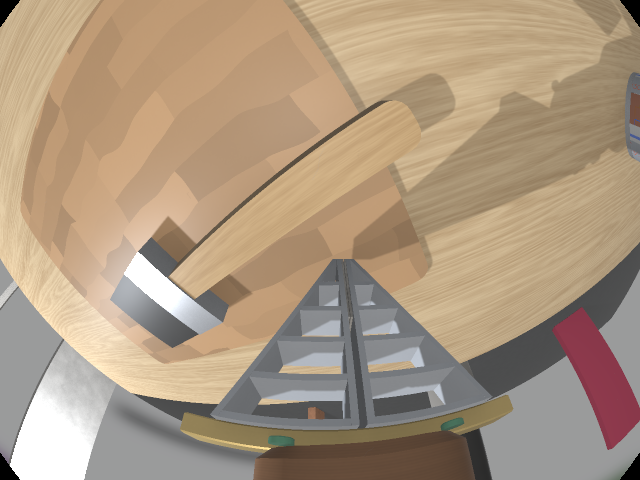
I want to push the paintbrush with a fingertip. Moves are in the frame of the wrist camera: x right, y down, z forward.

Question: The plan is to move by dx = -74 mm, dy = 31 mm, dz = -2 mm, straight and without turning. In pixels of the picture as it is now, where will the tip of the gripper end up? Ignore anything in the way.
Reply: (191, 327)

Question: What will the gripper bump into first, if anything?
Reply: Nothing
